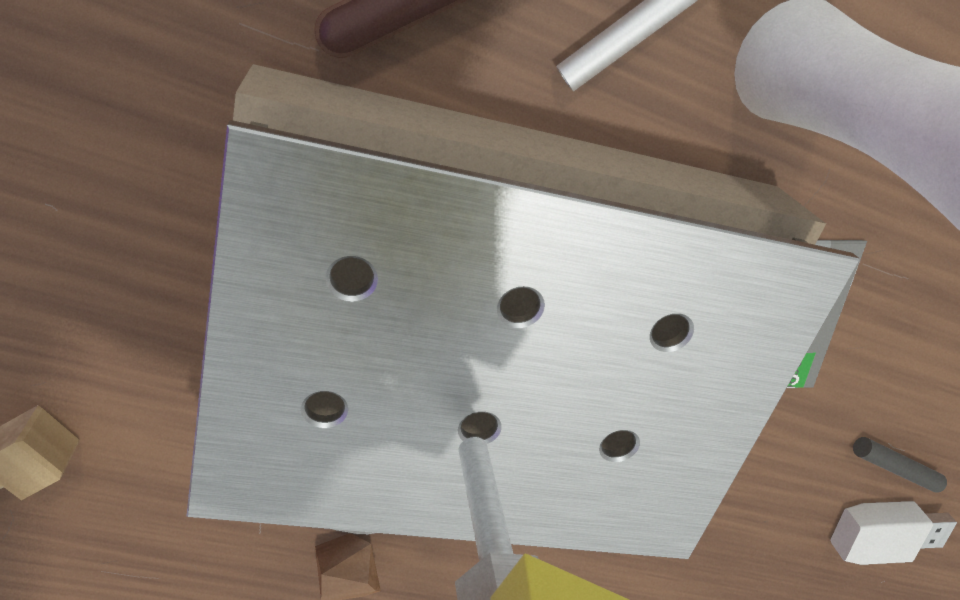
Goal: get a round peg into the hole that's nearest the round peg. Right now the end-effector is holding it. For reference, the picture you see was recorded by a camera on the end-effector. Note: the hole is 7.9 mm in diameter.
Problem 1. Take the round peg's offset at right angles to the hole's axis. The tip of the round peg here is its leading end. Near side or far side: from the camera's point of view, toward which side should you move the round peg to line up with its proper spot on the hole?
Far side
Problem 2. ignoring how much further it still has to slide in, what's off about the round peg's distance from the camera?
it's too close
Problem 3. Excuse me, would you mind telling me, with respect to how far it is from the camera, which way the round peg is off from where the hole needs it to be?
Too near the camera
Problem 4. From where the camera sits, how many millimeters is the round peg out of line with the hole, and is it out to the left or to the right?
2.1 mm, to the left
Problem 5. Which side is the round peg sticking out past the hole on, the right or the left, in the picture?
left
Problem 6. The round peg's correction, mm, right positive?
2.1 mm
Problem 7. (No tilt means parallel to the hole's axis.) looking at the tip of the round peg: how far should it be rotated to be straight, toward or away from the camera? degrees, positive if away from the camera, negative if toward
-2°
